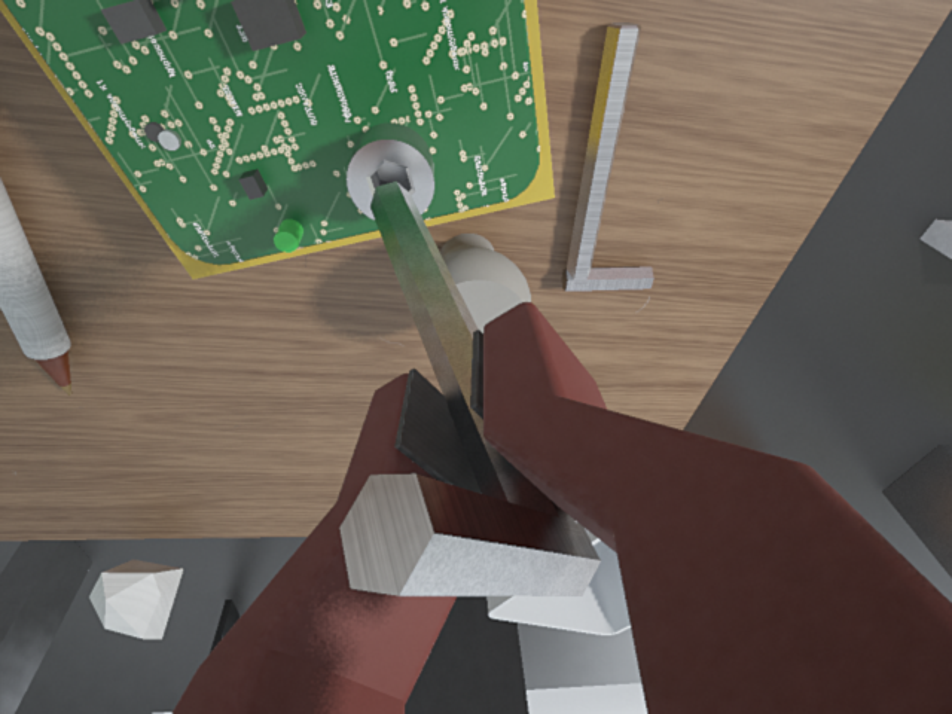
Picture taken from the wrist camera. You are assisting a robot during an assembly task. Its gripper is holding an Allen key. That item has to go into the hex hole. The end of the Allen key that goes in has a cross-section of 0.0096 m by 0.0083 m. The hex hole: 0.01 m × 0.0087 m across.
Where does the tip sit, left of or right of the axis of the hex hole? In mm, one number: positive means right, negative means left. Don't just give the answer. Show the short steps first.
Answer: Tip at (389, 199), hex hole at (391, 184)
Gap along the axis ≈ 8.7 mm
Pushed straight in, it lands at (391, 184)
Its miss has a component of 0.7 px right
Scale that way ≈ 4.32 px/mm
Offset = 0.7 / 4.32 = 0.2 mm
Final answer: 0.2
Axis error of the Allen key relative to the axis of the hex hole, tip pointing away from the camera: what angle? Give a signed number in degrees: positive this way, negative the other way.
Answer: -4
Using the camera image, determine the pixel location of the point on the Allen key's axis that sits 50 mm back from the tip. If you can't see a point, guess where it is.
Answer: (461, 361)
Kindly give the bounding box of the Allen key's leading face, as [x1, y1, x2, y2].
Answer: [372, 183, 406, 215]
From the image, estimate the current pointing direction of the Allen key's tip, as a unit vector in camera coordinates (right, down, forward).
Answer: [-0.34, -0.72, 0.61]
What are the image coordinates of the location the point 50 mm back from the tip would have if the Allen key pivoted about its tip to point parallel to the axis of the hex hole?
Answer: (372, 344)
